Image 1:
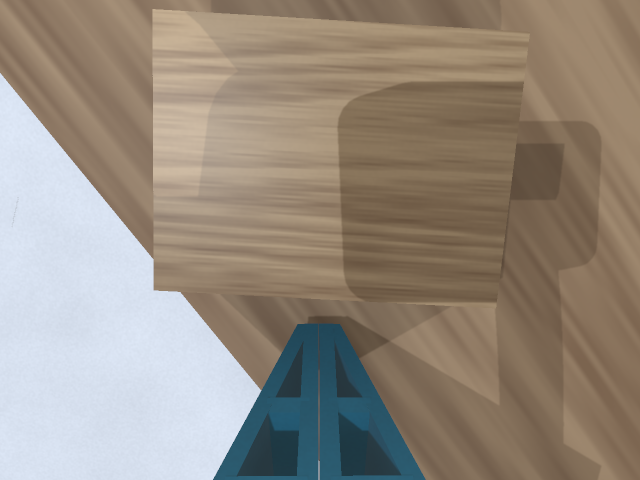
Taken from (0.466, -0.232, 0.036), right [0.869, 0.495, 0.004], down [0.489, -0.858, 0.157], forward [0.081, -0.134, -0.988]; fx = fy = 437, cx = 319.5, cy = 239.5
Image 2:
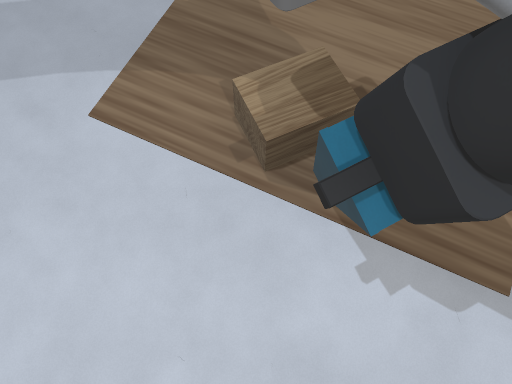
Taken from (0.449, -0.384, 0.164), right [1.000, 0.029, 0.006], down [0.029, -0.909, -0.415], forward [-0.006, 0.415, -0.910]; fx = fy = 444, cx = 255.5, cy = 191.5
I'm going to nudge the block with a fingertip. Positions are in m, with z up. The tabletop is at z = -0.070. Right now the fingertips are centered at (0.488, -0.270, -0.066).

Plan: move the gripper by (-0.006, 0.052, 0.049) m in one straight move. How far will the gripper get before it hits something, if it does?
About 0.021 m
